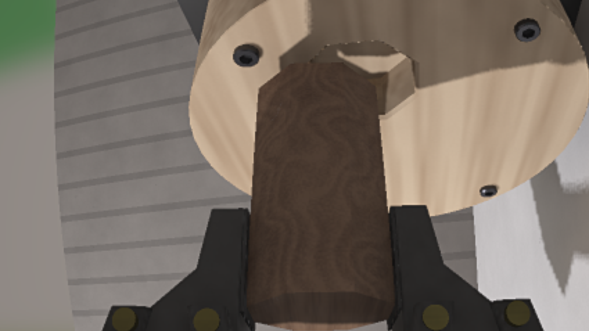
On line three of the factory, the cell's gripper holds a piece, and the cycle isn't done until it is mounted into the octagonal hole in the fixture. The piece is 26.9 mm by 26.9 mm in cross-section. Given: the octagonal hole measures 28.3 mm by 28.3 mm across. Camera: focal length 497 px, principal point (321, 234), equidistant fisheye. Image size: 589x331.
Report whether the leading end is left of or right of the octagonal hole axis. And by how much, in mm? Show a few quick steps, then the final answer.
Leading end at (317, 102), octagonal hole at (359, 85)
Gap along the axis ≈ 7.5 mm
Pushed straight in, it lands at (317, 79)
Its miss has a component of 41.8 px left
Scale that way ≈ 4.03 px/mm
Offset = 41.8 / 4.03 = 10.4 mm
Answer: 10.4 mm left
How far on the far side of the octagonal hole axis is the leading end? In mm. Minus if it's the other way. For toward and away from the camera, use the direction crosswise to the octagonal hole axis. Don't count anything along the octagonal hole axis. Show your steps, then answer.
Leading end at (317, 102), octagonal hole at (359, 85)
Gap along the axis ≈ 7.5 mm
Pushed straight in, it lands at (317, 79)
Its miss has a component of 8.4 px towards the camera
Scale that way ≈ 2.67 px/mm
Offset = 8.4 / 2.67 = 3.1 mm
Answer: -3.1
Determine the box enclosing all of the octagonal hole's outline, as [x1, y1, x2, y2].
[300, 43, 415, 120]
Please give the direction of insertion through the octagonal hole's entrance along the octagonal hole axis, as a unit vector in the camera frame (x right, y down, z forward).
[-0.02, -0.91, 0.42]
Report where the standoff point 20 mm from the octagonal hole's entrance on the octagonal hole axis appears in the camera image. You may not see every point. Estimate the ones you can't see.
(364, 150)
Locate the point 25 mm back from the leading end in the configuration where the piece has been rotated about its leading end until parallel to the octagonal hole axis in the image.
(318, 193)
